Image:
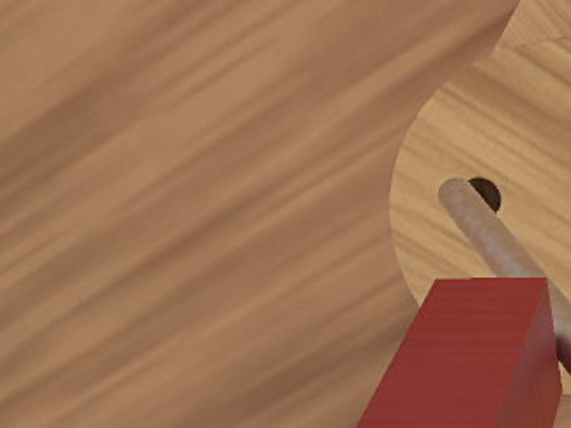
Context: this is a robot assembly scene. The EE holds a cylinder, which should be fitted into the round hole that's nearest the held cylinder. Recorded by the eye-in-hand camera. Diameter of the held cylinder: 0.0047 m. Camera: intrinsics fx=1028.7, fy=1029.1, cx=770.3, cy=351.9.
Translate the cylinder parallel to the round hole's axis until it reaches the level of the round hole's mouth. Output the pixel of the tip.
(495, 166)

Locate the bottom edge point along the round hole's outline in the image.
(481, 219)

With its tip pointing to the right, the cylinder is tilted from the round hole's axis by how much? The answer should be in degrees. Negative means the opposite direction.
-29.9

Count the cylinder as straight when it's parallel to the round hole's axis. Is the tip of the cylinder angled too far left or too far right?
Too far left

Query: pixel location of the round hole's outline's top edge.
(477, 178)

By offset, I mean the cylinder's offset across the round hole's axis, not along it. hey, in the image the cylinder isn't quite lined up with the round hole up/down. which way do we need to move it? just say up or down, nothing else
down

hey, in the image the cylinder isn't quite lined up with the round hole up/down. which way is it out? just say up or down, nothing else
up

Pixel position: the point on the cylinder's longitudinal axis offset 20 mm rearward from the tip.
(502, 252)

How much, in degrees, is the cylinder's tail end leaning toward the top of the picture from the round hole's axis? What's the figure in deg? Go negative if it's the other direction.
-11.7

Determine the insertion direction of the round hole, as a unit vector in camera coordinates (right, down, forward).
[-0.01, -0.33, 0.95]

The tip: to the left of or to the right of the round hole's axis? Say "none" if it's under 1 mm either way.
Right

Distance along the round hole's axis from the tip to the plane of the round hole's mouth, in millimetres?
22 mm

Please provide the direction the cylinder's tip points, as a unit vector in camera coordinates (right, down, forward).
[-0.51, -0.47, 0.73]

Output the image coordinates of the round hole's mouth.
(479, 198)

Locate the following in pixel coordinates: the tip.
(454, 193)

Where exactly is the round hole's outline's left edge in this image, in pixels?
(459, 198)
